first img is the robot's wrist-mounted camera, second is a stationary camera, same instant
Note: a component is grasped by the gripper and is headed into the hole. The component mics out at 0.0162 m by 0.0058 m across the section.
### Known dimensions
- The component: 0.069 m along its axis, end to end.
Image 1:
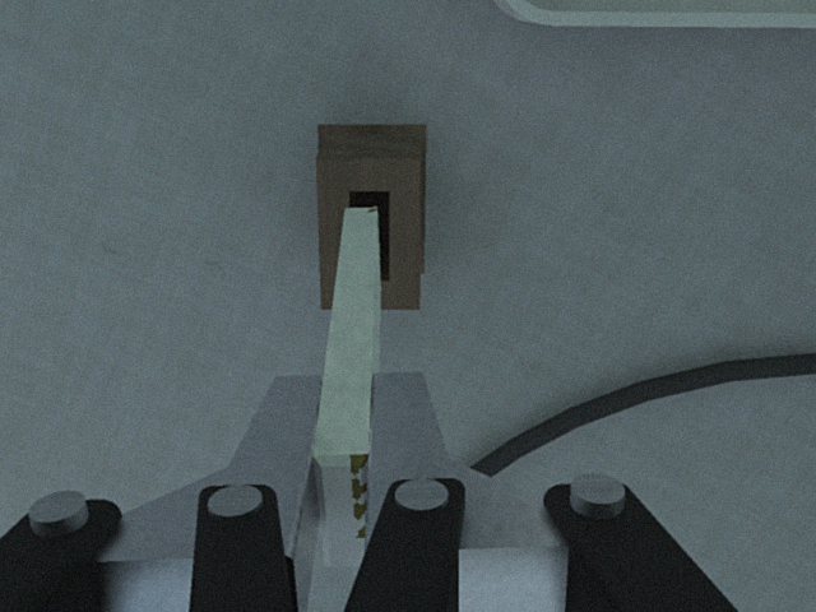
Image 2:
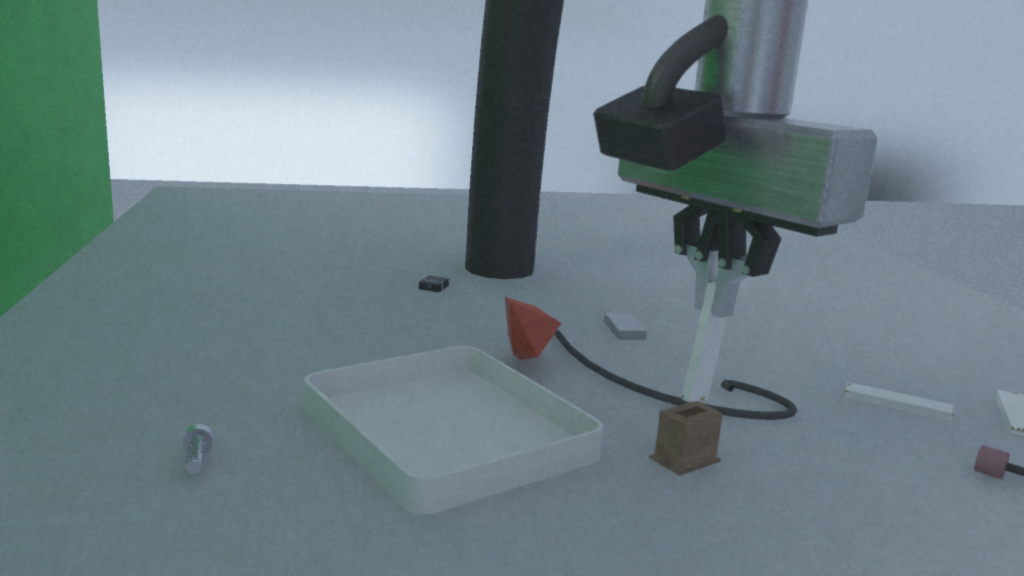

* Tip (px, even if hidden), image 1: (363, 247)
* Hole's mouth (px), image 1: (369, 237)
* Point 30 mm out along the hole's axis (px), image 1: (365, 290)
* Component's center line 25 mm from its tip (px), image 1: (359, 315)
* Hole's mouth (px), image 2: (691, 411)
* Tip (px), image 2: (694, 400)
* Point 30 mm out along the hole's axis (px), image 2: (698, 362)
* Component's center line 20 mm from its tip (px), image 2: (702, 366)
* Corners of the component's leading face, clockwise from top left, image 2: (682, 399), (699, 398), (705, 400), (688, 402)
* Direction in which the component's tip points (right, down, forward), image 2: [-0.18, 0.96, 0.20]
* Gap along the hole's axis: 7.5 mm
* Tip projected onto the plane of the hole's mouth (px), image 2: (692, 412)
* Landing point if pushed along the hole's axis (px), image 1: (364, 235)
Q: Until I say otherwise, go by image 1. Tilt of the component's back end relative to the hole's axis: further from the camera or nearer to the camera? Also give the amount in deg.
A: 8.3° further
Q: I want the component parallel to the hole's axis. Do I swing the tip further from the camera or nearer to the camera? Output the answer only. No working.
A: Further
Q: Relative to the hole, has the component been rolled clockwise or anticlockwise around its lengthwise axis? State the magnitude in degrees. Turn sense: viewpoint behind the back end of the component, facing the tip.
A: 1.8° anticlockwise
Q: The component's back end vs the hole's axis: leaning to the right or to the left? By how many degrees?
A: 0.9° right
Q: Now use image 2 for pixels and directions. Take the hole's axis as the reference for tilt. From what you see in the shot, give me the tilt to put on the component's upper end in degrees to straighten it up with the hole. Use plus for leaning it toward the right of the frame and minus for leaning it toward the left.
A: -5.3°
